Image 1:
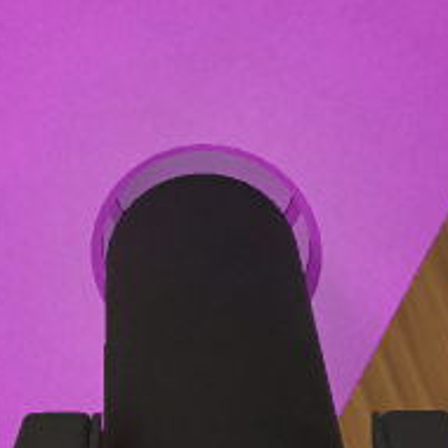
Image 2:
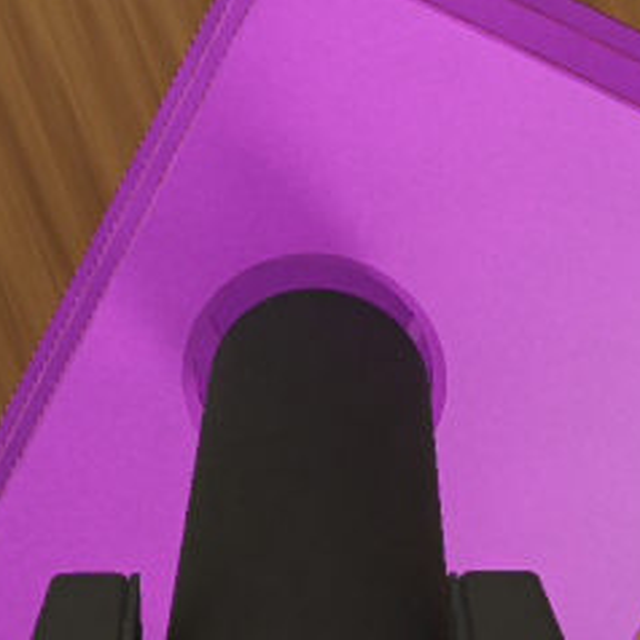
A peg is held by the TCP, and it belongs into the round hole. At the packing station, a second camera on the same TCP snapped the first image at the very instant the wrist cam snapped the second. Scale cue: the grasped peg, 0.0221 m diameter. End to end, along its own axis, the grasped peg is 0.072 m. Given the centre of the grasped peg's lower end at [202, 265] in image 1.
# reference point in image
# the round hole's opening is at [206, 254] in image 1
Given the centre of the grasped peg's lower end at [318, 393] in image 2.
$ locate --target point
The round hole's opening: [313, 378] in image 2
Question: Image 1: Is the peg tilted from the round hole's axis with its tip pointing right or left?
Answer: Left
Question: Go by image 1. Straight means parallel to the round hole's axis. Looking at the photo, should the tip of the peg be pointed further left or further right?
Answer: It should be pointed further right.
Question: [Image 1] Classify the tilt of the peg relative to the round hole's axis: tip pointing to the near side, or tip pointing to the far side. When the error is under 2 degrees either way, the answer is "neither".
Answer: neither
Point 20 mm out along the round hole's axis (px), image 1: [209, 360]
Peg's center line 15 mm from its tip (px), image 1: [210, 344]
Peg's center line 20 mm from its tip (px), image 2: [314, 515]
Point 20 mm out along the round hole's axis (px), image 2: [318, 497]
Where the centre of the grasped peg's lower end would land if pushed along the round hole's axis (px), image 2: [318, 379]
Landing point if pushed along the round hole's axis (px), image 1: [202, 253]
